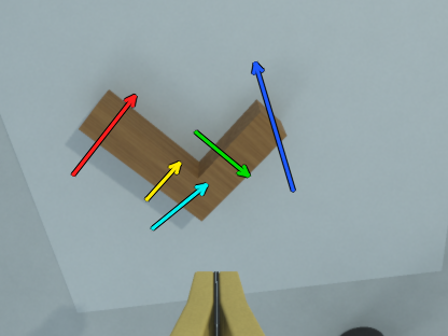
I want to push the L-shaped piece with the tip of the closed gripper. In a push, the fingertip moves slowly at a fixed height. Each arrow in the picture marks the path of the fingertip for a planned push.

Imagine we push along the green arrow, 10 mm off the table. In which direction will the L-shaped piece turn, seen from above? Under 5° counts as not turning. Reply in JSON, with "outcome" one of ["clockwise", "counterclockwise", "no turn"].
{"outcome": "clockwise"}
